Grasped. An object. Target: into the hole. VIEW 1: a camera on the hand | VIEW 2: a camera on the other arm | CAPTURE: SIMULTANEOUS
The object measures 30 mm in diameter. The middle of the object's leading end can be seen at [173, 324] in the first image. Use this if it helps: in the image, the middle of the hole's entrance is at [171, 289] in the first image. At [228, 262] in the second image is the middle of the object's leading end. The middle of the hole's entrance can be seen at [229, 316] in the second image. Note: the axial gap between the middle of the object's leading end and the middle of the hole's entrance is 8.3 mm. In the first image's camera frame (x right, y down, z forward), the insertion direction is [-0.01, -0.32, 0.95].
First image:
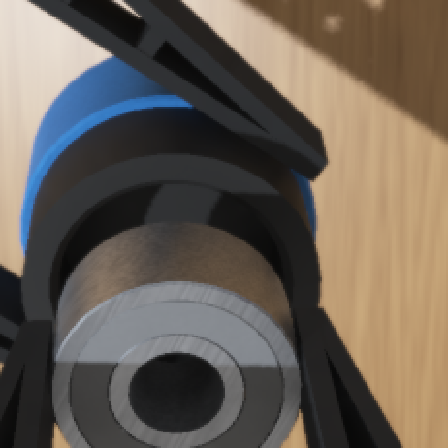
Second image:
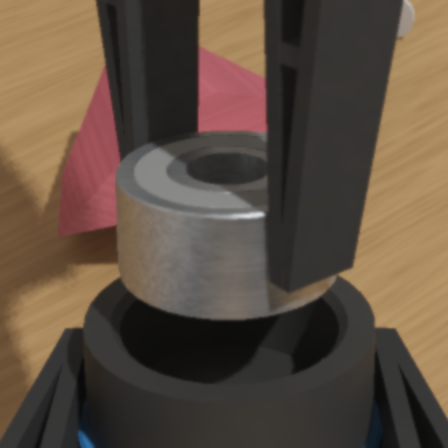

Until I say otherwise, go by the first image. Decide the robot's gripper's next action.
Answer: It's lined up and straight, so slide it straight in.
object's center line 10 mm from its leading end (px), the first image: [175, 373]
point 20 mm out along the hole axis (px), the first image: [176, 381]
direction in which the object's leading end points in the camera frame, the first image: [-0.01, -0.32, 0.95]
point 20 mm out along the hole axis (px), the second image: [228, 183]
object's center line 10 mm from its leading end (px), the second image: [228, 195]
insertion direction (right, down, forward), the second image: [0.01, 0.96, 0.28]
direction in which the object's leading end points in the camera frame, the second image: [0.01, 0.96, 0.28]
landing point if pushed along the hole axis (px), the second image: [229, 316]
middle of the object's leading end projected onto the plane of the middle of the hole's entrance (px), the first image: [171, 289]
